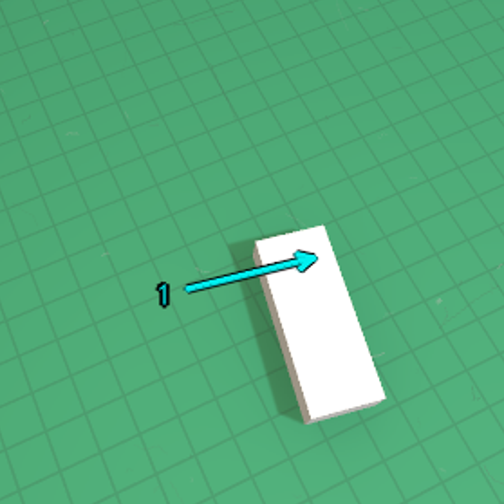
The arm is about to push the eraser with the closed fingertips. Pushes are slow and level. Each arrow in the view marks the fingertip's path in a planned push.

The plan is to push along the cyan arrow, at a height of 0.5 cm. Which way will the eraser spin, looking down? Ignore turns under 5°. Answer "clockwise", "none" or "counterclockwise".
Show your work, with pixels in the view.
The push goes from [187, 288] to [313, 258].
In the view, it goes mostly right.
The center of mass is at [314, 322].
The push's line passes above the center of mass.
Pushing right, above the center of mass, turns it clockwise.
Answer: clockwise
